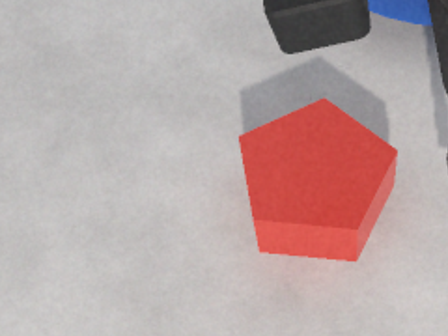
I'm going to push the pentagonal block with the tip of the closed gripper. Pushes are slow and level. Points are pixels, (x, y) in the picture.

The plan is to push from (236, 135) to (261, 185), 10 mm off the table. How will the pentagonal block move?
It slides, and turns counterclockwise by about 25° (seen from above).
